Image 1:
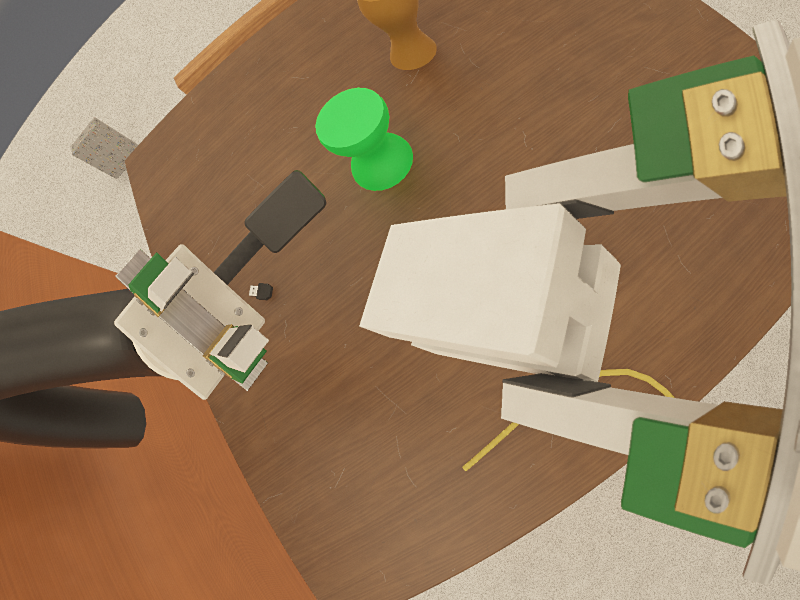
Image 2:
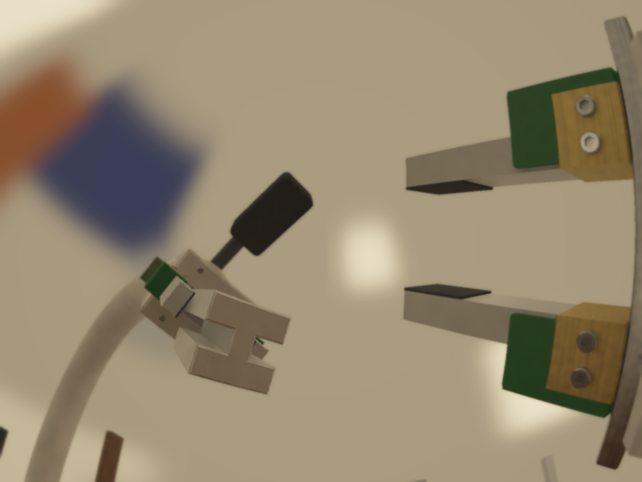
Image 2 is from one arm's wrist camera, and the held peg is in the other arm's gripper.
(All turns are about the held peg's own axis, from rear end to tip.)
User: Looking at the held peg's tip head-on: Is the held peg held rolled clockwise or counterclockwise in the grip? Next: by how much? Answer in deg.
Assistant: 19° counterclockwise
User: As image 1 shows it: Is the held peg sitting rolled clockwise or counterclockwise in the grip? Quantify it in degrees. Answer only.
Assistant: 19° clockwise
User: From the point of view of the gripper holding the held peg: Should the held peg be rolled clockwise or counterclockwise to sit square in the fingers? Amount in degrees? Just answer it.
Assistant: 19° counterclockwise
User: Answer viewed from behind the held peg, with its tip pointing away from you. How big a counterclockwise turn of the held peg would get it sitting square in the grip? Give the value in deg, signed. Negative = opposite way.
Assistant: 19
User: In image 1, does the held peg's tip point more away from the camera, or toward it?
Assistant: away
